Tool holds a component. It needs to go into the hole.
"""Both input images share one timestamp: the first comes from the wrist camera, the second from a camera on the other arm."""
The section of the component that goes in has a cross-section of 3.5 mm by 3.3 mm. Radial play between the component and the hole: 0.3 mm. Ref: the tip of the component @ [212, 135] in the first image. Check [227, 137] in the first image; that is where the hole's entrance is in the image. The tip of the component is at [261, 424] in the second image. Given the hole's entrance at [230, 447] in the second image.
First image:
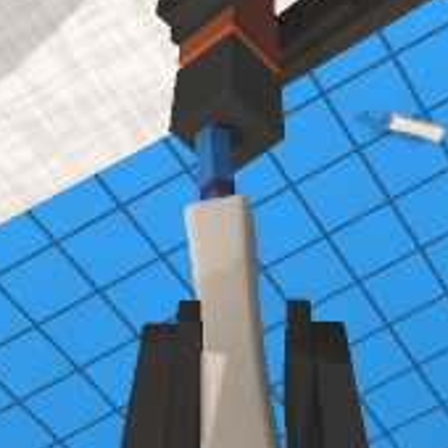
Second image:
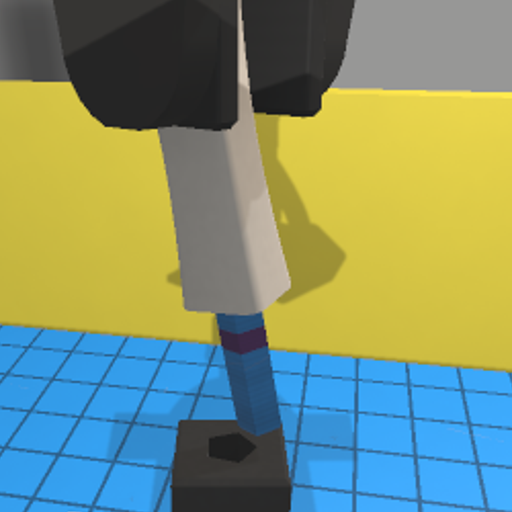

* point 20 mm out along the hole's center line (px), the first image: [222, 283]
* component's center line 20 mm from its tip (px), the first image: [229, 310]
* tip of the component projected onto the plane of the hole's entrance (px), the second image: [260, 447]
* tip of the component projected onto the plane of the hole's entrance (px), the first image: [212, 122]
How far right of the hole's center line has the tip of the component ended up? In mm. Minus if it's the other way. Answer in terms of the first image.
-2
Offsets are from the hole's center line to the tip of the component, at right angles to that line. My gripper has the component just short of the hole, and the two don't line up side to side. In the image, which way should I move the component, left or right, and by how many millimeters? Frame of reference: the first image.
Right, 2 mm
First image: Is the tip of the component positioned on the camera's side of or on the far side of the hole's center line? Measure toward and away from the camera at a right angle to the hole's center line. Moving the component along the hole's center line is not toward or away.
camera's side
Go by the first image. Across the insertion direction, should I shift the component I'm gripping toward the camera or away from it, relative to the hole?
I should shift it away from the camera.
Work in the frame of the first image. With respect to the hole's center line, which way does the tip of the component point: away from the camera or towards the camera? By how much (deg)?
8.1° towards
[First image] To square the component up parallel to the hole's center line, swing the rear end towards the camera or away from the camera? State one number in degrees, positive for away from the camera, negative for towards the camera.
-8.1
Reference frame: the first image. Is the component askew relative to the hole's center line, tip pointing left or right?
left
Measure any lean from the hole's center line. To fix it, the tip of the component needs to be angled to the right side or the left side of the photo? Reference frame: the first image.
It needs to be angled to the right side.
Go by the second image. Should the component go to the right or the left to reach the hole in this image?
The left
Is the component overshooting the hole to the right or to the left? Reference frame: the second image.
right
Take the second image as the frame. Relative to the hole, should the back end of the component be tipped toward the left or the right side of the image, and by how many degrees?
Toward the right side, 10.2 degrees
